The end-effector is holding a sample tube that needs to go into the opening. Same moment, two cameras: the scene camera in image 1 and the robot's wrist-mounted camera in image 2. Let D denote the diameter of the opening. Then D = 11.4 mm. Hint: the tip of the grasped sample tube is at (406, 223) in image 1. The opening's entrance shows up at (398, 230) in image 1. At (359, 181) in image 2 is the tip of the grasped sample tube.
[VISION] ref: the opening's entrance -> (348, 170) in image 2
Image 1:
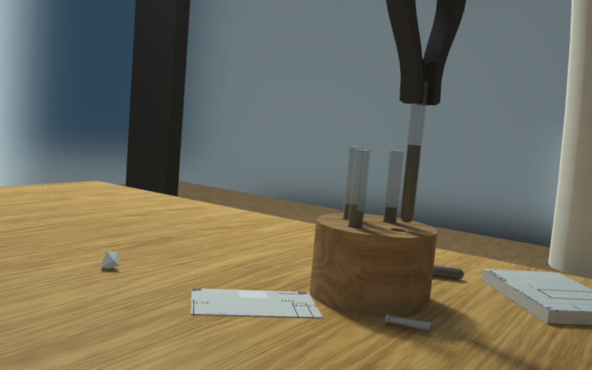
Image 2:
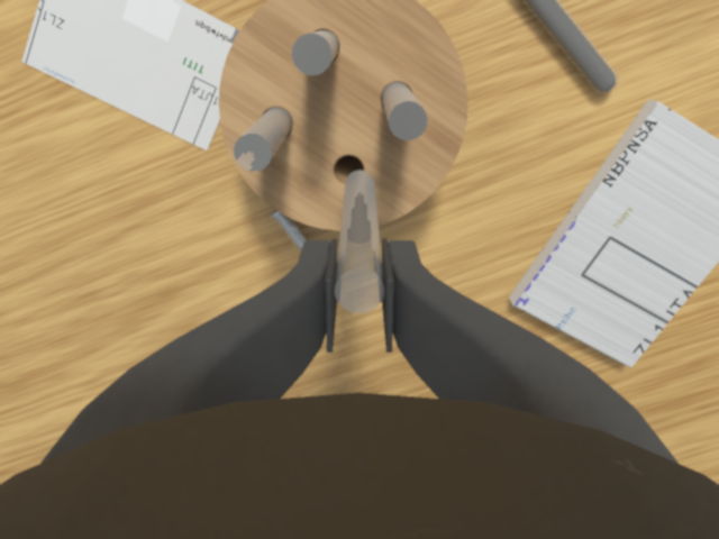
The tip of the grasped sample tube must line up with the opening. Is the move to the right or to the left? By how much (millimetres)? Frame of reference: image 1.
left, 5.0 mm
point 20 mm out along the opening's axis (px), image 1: (401, 202)
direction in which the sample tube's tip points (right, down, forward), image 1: [-0.08, 0.99, 0.11]
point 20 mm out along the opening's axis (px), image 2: (348, 183)
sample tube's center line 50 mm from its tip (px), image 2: (359, 222)
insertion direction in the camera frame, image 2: [0.00, -0.37, 0.93]
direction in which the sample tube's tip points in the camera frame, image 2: [0.00, -0.37, 0.93]
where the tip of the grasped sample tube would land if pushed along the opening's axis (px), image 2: (359, 178)
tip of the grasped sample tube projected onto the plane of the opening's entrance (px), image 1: (405, 230)
